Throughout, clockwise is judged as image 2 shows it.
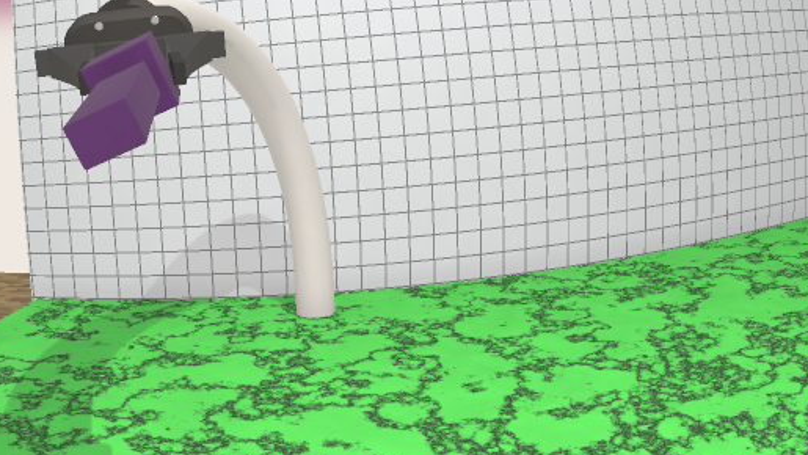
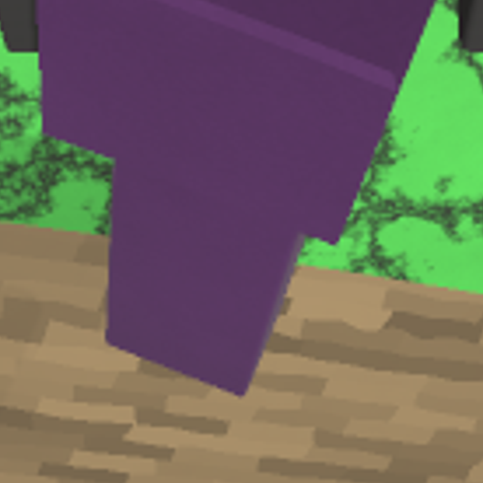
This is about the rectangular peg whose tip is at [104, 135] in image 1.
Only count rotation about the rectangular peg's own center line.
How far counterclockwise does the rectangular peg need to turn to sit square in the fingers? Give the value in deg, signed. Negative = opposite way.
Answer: 21
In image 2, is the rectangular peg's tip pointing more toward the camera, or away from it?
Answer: Away
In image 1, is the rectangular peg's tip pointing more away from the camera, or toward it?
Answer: Toward
